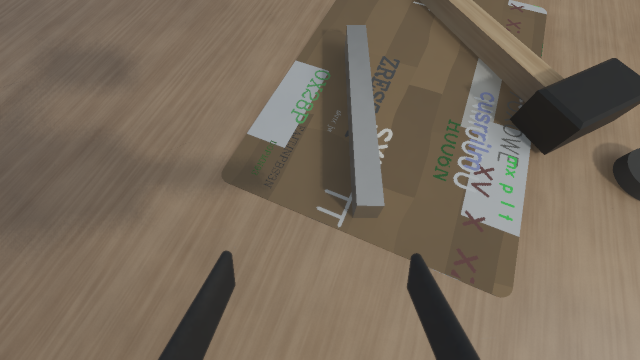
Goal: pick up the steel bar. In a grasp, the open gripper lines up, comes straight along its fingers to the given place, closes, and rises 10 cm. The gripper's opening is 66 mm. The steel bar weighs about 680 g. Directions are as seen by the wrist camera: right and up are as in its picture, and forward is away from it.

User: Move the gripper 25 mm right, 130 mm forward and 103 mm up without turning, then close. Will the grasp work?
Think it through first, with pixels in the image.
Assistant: Open fingertips: [311, 99] and [388, 100]
Their height above the table: 16 mm
Way in: clear.
The fingers overlap it by 23 mm from their tips.
Width at the pads: 17 mm
Once gripped, the pads press on it head-on.
Weight: about 680 g
Center of mass: [360, 109]
The pads can hold that.
Answer: Yes
